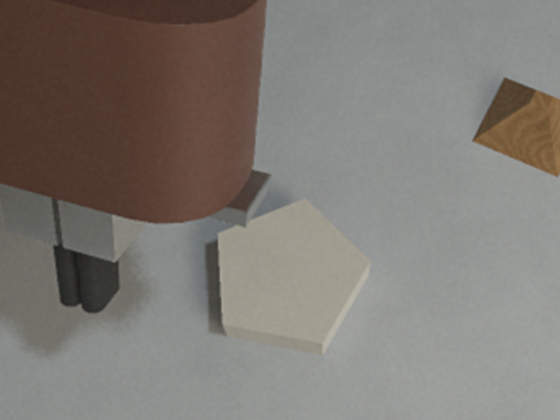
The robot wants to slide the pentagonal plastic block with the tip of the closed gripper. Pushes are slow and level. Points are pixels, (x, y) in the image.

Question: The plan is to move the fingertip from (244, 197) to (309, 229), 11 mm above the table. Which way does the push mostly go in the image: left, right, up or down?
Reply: right

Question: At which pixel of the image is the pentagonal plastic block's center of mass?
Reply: (288, 277)

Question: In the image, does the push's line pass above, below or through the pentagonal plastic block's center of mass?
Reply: Above it

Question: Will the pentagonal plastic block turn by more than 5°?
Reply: Yes
